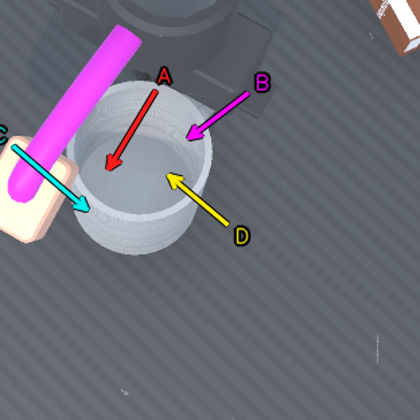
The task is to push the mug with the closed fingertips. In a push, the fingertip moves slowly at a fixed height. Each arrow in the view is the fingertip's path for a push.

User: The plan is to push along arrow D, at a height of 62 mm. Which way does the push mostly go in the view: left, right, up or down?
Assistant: left

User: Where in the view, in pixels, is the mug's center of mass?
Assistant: [144, 166]

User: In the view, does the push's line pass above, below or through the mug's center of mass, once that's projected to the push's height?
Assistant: Through it

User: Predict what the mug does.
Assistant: It slides along with almost no turn.
